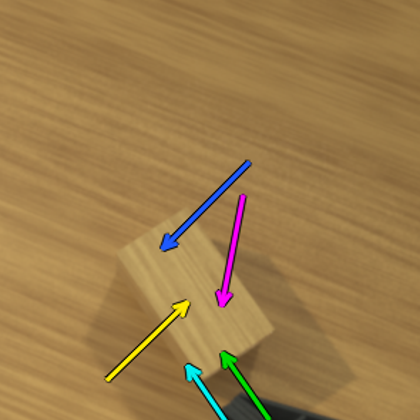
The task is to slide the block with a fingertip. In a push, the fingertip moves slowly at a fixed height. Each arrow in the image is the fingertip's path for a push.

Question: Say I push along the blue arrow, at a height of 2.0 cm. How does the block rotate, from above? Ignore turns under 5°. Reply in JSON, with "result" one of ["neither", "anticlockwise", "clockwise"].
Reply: {"result": "anticlockwise"}
